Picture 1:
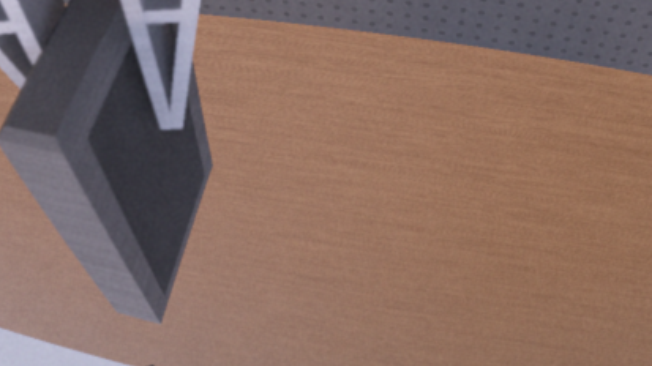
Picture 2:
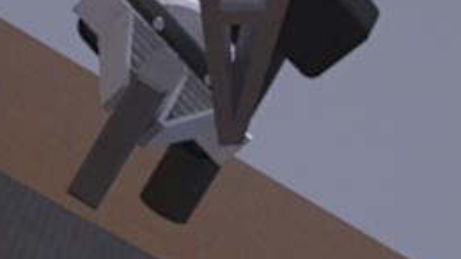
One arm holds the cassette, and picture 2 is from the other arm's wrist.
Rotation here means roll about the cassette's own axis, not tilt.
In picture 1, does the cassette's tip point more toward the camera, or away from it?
Away
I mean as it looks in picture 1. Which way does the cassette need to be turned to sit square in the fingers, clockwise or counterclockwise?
Counterclockwise
